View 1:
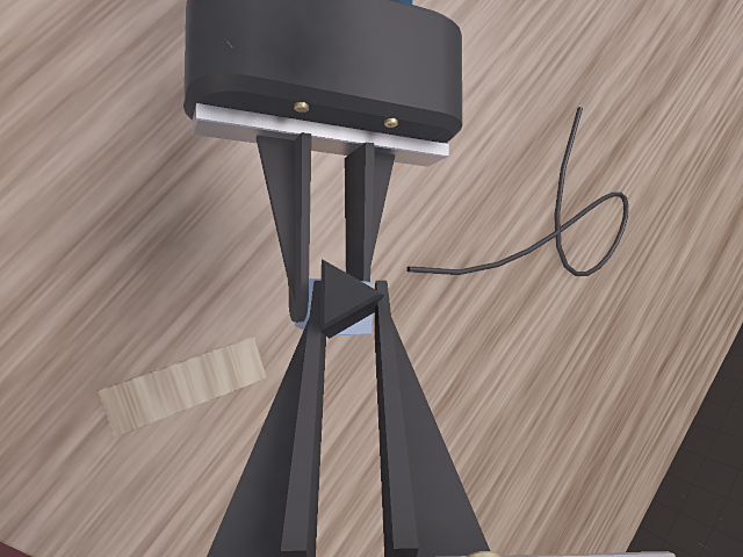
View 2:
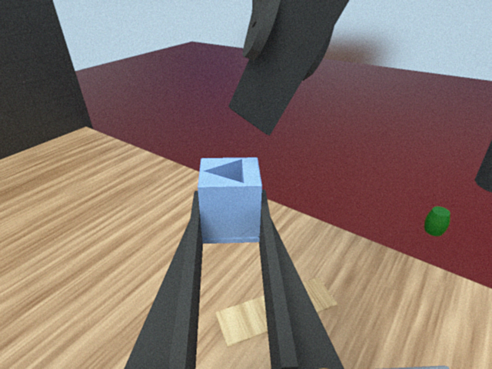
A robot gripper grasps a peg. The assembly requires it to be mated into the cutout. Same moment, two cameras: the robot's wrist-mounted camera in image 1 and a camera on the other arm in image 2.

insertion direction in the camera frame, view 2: [-0.01, 0.83, 0.56]
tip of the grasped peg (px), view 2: [254, 118]
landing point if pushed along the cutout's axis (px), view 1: [323, 306]
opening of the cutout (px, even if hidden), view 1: [345, 308]
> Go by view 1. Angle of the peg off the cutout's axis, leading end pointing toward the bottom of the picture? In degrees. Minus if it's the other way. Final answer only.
5.0
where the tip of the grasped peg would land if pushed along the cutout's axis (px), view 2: [252, 171]
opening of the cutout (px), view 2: [229, 170]
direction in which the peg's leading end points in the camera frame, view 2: [-0.39, 0.65, 0.65]
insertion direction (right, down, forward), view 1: [-0.41, -0.05, 0.91]
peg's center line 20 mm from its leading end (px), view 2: [283, 62]
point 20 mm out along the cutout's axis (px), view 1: [368, 315]
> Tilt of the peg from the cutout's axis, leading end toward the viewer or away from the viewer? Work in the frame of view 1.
away
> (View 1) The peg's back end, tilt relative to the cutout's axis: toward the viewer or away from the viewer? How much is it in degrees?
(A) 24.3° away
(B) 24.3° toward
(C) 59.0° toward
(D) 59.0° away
B
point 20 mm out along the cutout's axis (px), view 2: [228, 117]
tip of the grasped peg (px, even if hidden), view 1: [344, 312]
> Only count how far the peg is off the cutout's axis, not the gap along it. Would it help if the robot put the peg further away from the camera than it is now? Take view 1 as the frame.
Yes
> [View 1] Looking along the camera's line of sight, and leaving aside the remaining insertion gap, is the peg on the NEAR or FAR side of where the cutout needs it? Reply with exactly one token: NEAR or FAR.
NEAR
